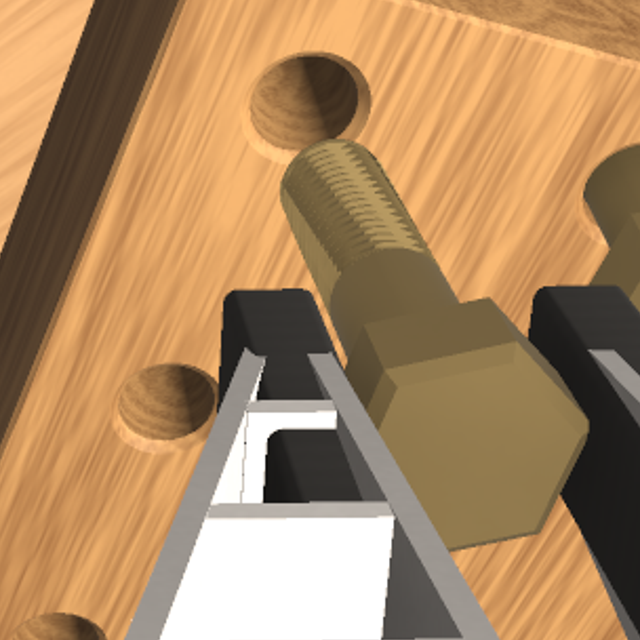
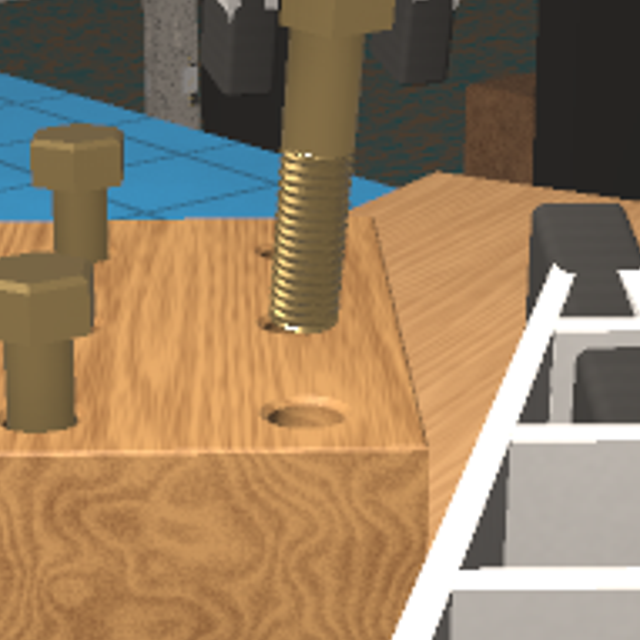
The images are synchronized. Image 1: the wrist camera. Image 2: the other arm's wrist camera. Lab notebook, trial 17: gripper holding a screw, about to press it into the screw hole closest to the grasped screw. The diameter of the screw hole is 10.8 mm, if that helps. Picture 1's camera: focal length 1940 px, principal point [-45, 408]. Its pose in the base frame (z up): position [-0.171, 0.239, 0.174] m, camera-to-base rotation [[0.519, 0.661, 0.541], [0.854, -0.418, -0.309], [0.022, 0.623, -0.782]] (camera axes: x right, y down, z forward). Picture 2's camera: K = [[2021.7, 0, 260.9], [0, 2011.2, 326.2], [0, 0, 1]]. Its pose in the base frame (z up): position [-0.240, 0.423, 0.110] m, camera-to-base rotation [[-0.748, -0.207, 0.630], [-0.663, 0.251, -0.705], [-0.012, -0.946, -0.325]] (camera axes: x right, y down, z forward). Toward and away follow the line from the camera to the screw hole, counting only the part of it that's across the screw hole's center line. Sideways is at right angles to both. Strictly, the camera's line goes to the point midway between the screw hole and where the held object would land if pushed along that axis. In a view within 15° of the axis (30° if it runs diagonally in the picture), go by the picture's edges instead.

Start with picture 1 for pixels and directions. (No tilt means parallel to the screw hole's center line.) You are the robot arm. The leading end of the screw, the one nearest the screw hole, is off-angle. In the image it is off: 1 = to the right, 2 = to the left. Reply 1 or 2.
2
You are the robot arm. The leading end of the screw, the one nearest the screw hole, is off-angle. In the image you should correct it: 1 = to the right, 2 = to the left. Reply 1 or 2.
1
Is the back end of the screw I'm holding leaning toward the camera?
Yes.
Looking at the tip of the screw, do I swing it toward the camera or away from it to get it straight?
Toward
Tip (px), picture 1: [331, 186]
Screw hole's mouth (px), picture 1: [305, 109]
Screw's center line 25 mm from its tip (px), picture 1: [385, 294]
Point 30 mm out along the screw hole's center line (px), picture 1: [361, 282]
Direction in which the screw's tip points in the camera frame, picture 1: [0.00, -0.46, 0.89]
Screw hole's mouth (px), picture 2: [305, 411]
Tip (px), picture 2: [303, 317]
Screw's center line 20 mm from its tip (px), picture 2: [314, 188]
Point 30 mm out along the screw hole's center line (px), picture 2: [304, 206]
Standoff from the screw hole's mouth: 13.9 mm
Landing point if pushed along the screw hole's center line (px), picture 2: [303, 411]
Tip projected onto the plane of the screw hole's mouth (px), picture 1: [307, 111]
